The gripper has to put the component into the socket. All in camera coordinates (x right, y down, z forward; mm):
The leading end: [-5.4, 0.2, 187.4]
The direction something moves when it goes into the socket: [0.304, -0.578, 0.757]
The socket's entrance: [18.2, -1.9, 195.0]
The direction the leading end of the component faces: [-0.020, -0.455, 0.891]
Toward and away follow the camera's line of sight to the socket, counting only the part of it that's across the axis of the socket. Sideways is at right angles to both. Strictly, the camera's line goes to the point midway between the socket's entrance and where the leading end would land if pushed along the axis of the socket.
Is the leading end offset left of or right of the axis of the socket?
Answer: Left

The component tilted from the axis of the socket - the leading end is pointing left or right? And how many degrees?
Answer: Left, 14 deg

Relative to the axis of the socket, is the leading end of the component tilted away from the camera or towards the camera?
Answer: Away
